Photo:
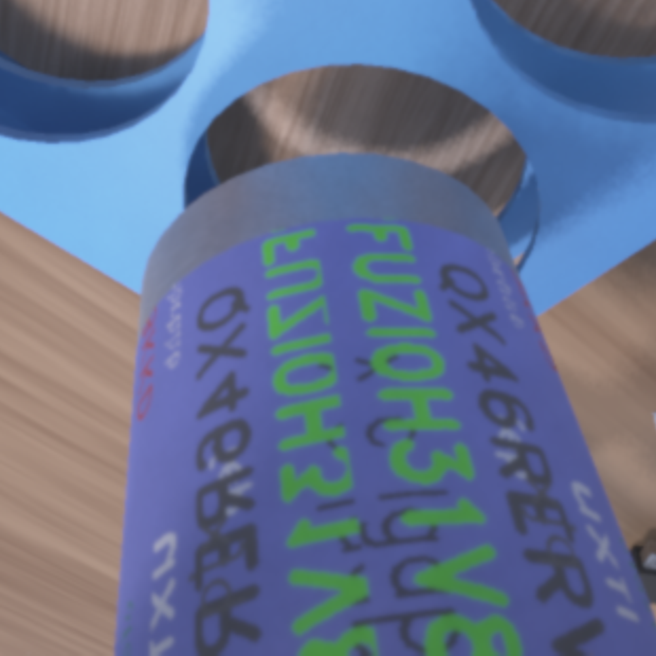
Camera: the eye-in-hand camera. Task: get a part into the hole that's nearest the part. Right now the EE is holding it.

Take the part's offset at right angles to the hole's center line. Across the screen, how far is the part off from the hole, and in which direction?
4.2 mm to the left

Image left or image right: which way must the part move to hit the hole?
Image right

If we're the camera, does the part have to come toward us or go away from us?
toward us

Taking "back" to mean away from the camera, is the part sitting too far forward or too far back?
too far back

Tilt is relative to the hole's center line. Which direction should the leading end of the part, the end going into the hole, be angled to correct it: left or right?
right

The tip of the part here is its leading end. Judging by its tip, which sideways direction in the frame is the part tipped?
Left

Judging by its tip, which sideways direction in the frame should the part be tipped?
Right

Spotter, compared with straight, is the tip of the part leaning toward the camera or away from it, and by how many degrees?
Toward the camera, 3°

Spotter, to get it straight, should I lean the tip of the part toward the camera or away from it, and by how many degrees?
Away from the camera, 3°
